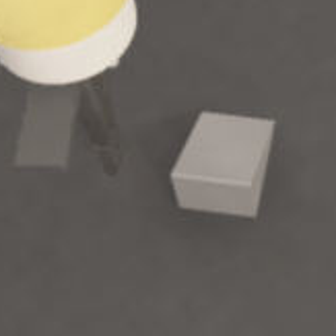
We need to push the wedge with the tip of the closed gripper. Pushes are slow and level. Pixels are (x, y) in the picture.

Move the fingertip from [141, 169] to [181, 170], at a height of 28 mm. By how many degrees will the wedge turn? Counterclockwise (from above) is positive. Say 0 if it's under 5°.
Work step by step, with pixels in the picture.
In the picture, it goes mostly right.
The center of mass is at [223, 166]. Projected to the push's height, it's at [220, 152].
The push's line passes below the center of mass.
Pushing right, below the center of mass, turns it counterclockwise.
Answer: 8
